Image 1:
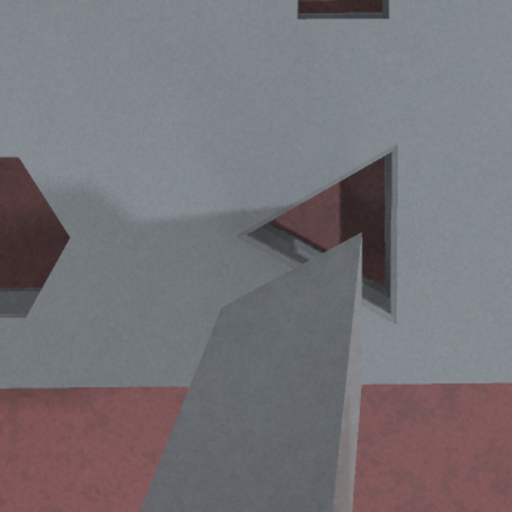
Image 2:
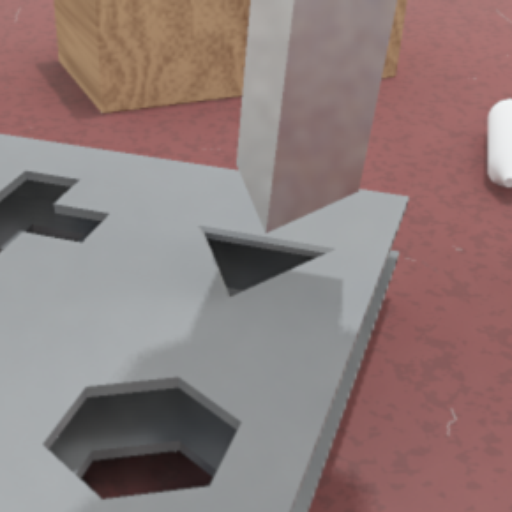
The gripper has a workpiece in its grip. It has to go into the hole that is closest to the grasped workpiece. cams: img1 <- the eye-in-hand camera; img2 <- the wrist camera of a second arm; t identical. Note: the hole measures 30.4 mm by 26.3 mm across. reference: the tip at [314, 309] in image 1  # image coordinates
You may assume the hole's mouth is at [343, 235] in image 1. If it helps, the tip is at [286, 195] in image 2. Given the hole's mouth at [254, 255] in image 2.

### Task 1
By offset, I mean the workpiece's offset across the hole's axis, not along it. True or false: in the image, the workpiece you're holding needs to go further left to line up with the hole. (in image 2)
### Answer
True
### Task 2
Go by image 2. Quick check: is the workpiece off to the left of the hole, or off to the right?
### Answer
It's off to the right.
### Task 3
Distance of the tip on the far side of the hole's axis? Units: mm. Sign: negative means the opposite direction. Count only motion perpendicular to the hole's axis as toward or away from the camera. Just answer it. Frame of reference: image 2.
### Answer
-7
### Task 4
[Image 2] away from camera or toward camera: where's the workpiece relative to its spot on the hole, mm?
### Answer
toward camera, 7 mm
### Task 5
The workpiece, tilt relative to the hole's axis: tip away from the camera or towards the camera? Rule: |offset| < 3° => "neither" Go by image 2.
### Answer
away
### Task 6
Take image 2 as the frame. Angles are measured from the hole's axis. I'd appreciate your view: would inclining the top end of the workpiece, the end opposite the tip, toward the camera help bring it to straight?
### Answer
No
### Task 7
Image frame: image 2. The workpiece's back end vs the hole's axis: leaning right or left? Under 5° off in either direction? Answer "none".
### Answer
none
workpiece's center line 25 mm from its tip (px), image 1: [301, 375]
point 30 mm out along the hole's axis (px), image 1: [348, 285]
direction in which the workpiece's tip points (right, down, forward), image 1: [0.05, -0.22, 0.97]
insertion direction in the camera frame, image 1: [-0.03, -0.15, 0.99]
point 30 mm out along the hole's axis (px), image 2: [261, 124]
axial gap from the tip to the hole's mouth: 18 mm
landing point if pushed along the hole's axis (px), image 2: [280, 272]
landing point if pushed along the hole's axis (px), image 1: [314, 277]
